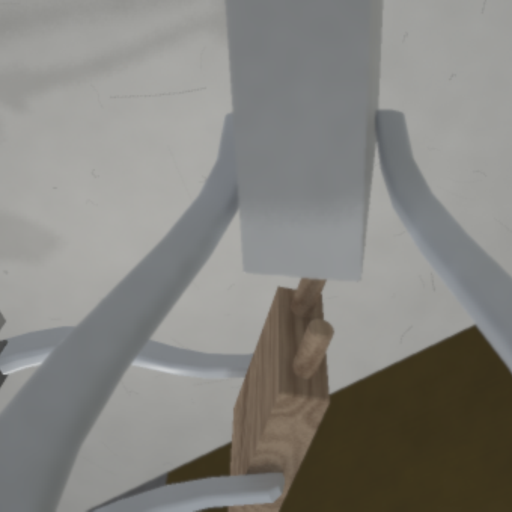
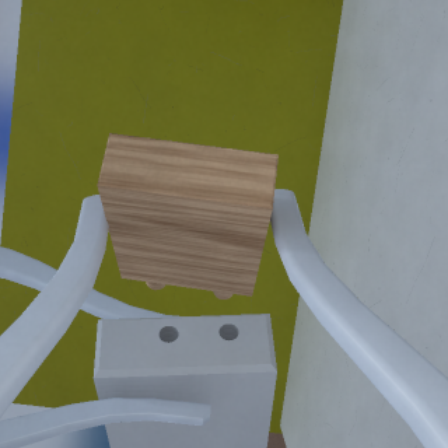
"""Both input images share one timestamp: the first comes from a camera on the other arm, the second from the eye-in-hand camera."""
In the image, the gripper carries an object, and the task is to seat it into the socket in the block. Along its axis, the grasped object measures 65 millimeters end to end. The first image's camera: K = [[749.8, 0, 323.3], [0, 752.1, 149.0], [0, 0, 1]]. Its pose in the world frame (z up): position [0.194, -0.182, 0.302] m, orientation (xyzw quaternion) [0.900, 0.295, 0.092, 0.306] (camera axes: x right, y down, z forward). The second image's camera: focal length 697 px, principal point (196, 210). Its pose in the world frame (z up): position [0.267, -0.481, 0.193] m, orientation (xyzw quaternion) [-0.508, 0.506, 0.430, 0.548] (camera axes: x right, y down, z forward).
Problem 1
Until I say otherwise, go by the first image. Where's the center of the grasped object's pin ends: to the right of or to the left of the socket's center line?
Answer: Left

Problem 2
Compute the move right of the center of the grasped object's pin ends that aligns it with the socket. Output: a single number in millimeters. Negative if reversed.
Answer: 3.5

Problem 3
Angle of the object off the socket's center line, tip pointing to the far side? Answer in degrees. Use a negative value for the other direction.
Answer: -2

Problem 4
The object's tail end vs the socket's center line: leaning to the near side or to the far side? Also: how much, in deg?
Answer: Far side, 2 degrees

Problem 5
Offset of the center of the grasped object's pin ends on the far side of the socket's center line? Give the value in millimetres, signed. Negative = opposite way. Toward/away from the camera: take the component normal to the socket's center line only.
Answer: -1.8

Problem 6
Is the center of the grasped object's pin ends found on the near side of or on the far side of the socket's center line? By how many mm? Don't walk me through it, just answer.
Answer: Near side, 1.8 mm

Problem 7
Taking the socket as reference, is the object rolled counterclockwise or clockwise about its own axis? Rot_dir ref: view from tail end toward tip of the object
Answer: Clockwise

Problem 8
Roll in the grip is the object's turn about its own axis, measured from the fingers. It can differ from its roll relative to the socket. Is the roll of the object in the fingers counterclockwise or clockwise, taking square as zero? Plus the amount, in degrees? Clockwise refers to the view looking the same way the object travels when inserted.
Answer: Clockwise, 10 degrees

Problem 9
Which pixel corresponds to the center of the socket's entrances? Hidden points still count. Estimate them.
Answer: (336, 186)

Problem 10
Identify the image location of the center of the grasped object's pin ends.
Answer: (319, 296)

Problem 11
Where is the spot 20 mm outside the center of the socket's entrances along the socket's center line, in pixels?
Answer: (335, 261)

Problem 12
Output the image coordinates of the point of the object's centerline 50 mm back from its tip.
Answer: (265, 430)

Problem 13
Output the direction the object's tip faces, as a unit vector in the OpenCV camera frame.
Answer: [0.29, -0.80, -0.52]

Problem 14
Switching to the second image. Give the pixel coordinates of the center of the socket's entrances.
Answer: (198, 333)

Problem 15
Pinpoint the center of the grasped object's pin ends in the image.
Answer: (190, 285)

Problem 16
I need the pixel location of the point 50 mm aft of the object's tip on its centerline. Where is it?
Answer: (189, 203)

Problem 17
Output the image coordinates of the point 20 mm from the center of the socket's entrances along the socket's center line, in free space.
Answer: (197, 294)

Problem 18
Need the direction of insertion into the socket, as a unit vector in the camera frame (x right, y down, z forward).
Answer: [0.02, 0.68, 0.73]

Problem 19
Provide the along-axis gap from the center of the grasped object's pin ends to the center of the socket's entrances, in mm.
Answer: 28.7 mm

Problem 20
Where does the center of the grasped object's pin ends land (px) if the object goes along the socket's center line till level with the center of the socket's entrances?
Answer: (192, 342)

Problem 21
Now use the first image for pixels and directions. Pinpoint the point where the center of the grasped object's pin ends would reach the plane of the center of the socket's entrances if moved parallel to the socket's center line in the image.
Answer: (319, 191)

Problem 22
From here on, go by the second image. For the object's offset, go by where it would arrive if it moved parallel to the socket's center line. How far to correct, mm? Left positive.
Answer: -2.1 mm

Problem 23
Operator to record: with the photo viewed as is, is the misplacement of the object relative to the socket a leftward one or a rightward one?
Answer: Leftward
